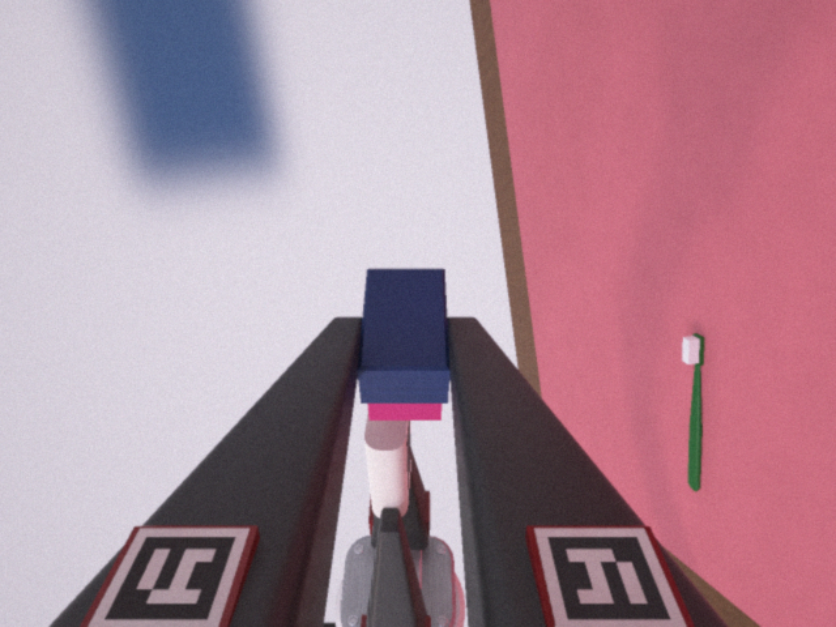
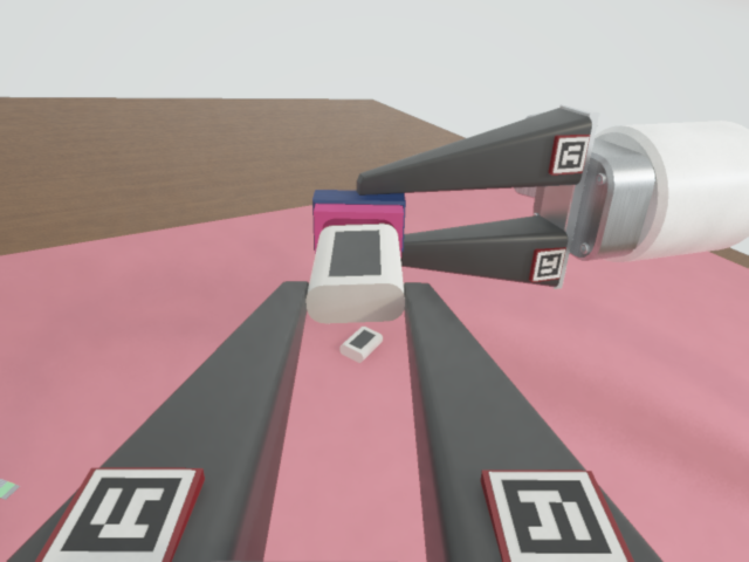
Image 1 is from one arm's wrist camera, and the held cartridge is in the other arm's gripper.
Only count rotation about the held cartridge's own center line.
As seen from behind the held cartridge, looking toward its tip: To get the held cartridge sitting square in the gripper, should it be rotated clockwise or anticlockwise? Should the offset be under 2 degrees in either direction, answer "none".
clockwise

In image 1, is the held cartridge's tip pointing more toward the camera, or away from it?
toward

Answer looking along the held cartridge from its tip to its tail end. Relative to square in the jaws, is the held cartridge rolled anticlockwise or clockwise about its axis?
clockwise
